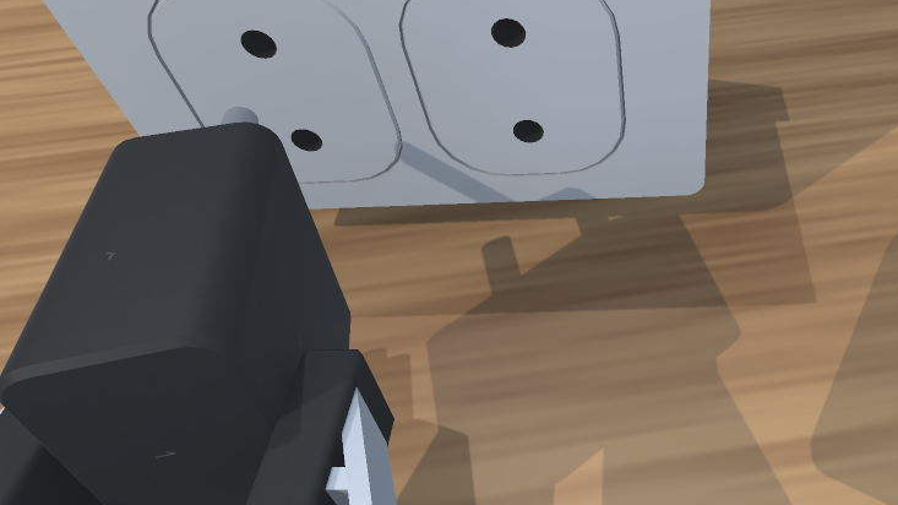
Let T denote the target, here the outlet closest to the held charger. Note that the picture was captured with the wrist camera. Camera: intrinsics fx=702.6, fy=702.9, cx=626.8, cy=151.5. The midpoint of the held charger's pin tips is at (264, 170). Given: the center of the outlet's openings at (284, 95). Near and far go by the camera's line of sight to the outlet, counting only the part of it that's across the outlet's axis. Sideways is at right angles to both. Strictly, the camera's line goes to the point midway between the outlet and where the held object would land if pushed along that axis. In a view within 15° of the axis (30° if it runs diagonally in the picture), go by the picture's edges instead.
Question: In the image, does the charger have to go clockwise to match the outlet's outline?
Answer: No.
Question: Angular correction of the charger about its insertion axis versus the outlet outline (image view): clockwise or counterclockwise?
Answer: counterclockwise
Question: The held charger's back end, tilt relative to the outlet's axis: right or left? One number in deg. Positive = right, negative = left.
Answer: 8.7
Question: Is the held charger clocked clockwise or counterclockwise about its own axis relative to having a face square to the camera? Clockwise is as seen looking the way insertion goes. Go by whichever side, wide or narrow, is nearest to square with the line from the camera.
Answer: Counterclockwise
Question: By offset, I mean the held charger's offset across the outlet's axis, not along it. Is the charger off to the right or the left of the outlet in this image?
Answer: The right
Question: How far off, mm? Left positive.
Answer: -2.6 mm
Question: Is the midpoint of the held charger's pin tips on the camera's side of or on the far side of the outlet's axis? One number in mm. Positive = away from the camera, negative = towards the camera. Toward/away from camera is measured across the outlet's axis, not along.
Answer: 3.0
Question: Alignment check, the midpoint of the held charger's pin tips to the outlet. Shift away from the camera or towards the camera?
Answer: Towards
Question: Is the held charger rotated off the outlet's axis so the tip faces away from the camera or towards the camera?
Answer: Away
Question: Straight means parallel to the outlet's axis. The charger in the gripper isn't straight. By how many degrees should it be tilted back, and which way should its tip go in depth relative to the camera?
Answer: 12.8°, tip toward the camera
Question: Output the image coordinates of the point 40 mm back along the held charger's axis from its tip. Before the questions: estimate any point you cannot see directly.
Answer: (210, 413)
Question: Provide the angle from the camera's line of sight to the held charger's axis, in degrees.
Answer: 39.3 degrees
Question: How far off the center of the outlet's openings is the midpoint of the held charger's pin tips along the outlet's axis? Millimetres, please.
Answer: 12.6 mm
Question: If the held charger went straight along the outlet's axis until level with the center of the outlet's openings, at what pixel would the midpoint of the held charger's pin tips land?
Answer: (294, 114)
